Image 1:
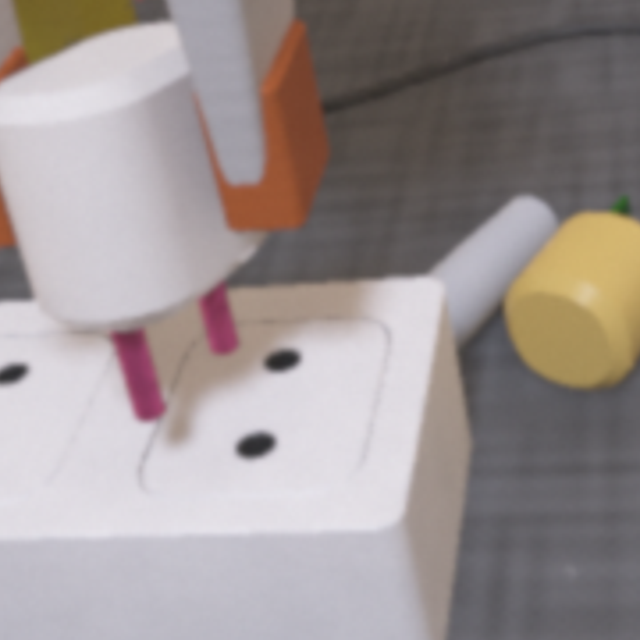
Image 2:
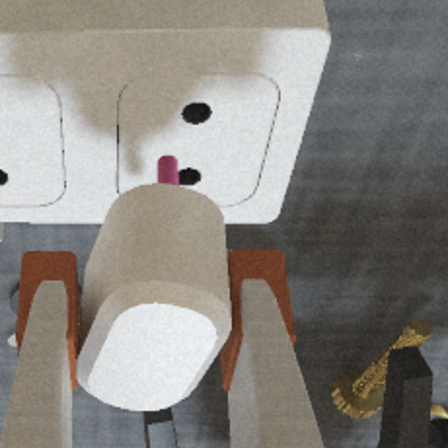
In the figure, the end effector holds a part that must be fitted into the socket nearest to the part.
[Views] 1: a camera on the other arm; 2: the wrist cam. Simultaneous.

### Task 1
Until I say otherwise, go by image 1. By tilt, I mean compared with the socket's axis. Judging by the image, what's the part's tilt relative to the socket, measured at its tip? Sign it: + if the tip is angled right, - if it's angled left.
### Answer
-2°
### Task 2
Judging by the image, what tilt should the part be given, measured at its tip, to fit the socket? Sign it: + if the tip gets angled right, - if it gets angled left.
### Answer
2°
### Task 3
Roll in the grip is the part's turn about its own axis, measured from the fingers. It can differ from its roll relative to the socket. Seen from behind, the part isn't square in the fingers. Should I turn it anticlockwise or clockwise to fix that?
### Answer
anticlockwise
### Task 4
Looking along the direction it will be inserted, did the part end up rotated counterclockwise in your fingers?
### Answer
No
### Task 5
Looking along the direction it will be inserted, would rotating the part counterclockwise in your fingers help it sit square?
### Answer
Yes
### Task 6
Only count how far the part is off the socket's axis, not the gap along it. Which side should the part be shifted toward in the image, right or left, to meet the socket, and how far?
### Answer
Right, 9.9 mm
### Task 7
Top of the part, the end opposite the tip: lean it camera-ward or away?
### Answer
Camera-ward
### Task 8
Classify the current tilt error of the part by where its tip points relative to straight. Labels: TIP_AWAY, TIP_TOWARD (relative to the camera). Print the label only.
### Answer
TIP_TOWARD
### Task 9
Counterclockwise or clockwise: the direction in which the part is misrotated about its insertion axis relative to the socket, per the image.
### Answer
clockwise
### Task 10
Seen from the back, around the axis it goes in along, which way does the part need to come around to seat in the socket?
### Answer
Counterclockwise
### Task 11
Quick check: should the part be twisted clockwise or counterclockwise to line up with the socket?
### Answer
counterclockwise
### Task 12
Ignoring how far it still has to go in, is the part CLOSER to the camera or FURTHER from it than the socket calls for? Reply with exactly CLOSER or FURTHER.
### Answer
CLOSER
